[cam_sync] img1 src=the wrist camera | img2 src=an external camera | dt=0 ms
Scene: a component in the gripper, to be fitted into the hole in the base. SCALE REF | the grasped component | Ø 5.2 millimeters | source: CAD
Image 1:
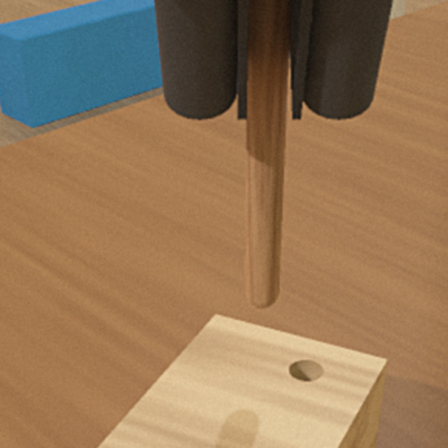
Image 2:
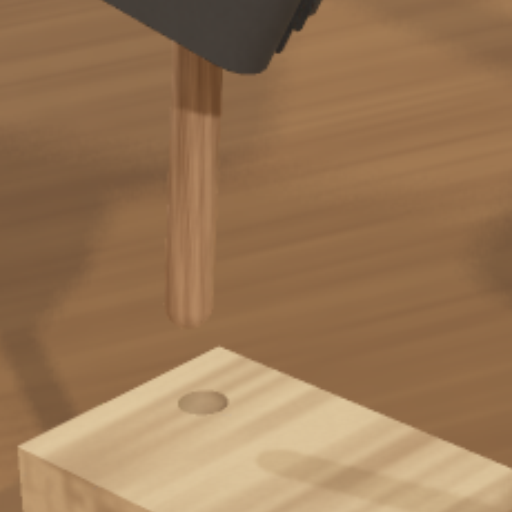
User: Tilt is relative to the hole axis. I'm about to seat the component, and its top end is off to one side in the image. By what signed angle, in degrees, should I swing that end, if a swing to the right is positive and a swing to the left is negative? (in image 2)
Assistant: -5°
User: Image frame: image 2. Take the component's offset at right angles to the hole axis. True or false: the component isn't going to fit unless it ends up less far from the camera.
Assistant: False
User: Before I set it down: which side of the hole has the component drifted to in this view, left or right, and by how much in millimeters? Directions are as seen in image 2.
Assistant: Left, 1 millimeter
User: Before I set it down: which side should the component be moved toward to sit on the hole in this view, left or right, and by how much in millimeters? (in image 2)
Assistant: Right, 1 millimeter
